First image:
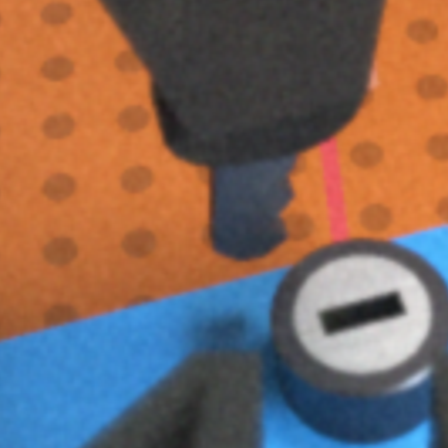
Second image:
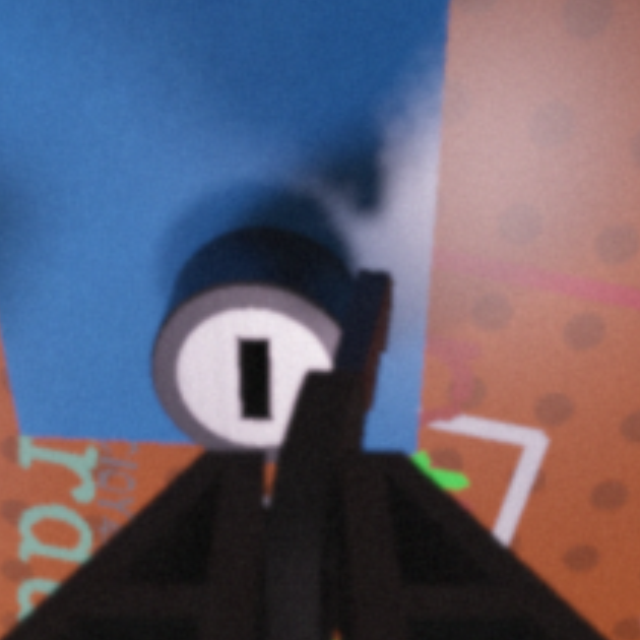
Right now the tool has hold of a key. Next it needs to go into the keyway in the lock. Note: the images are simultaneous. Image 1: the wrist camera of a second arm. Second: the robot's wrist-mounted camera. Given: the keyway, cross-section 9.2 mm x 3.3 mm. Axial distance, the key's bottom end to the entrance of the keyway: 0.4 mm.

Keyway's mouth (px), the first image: x=362, y=313
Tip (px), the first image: x=248, y=249
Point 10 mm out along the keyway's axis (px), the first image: x=360, y=257
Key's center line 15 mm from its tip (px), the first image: x=254, y=168
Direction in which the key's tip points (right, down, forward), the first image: [-0.11, 0.34, 0.93]
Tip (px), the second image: x=378, y=292
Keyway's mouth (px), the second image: x=255, y=379
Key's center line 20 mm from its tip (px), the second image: x=338, y=443
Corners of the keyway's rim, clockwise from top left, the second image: x=235, y=335, x=271, y=336, x=273, y=422, x=239, y=420
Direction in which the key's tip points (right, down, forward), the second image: [0.19, -0.73, 0.65]
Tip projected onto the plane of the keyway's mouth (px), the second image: x=378, y=290
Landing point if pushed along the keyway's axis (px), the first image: x=249, y=252
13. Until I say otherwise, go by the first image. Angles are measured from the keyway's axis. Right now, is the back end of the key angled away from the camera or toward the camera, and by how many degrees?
Toward the camera, 5 degrees
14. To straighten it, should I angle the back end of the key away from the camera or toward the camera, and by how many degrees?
Away from the camera, 5 degrees
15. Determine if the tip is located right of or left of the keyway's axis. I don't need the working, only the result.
Left
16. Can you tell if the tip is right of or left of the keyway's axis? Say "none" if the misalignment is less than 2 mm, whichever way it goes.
Left
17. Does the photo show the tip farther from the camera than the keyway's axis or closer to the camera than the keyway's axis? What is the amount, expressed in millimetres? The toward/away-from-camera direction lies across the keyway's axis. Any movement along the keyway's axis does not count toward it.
9.1 mm farther
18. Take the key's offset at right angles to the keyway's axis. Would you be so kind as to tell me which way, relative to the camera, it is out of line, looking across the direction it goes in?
Away from the camera
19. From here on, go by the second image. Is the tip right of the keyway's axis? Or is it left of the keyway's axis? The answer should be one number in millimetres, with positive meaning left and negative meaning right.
-9.7
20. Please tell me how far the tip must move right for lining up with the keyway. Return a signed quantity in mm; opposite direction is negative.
-9.7
